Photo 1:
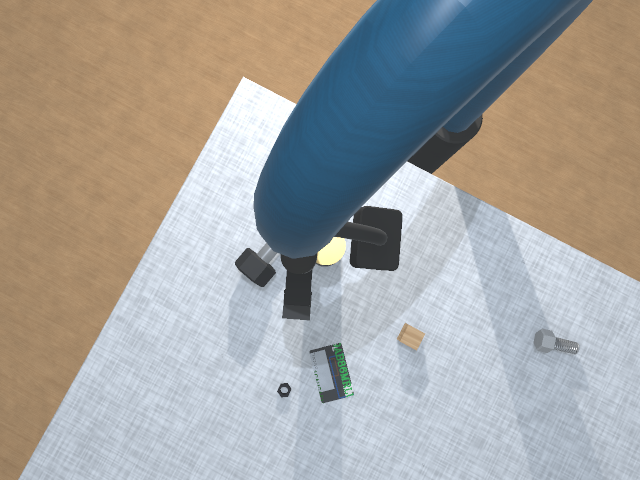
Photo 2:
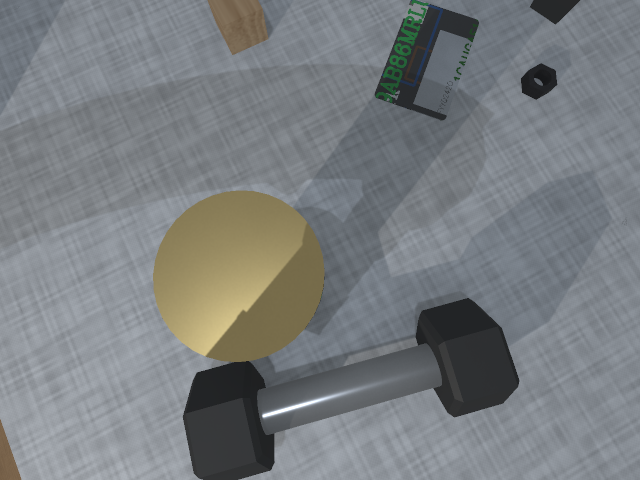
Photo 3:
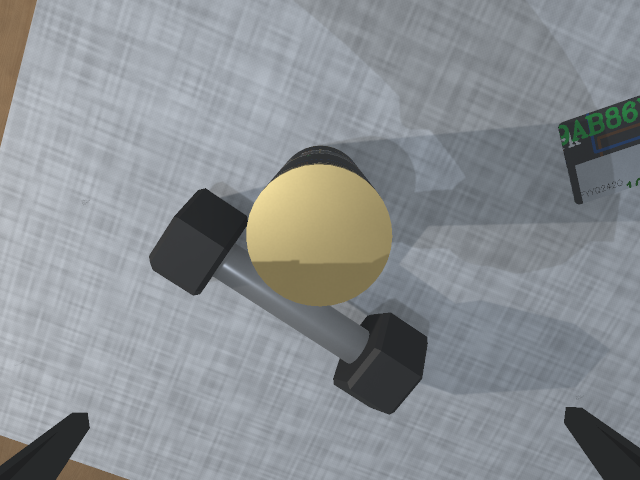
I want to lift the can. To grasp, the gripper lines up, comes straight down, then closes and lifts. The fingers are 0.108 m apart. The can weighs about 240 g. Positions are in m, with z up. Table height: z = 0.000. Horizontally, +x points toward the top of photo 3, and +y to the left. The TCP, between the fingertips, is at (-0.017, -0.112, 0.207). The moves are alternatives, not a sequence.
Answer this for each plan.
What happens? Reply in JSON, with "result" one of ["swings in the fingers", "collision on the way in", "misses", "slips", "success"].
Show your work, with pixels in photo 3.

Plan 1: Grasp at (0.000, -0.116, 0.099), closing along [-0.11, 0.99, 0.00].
Open fingertips: (210, 247) and (456, 220)
Their height above the table: 0.099 m
Way in: clear.
The fingers overlap it by 0.035 m from their tips.
Width at the pads: 0.052 m
Once gripped, the pads press on it about 10° from head-on.
Weight: about 240 g
Center of mass: (319, 206), 0.008 m horizontally from the middle of where it's gripped
The pads can hold that.
Answer: {"result": "success"}

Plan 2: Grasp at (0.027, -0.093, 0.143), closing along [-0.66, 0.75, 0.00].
Open fingertips: (154, 287) and (390, 73)
Their height above the table: 0.143 m
Way in: clear.
Between the pads: nothing. They close 0.009 m short of it.
Answer: {"result": "misses"}

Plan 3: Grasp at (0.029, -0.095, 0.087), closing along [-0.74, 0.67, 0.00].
Open fingertips: (209, 252) and (367, 71)
Their height above the table: 0.087 m
Way in: clear.
The fingers overlap it by 0.047 m from their tips.
They meet a corner or a slope.
That's too steep for friction to hold.
Answer: {"result": "slips"}

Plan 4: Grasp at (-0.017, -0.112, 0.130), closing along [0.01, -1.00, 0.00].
Open fingertips: (184, 298) and (465, 294)
Their height above the table: 0.130 m
Way in: clear.
The fingers overlap it by 0.004 m from their tips.
They meet a corner or a slope.
That's too steep for friction to hold.
Answer: {"result": "slips"}
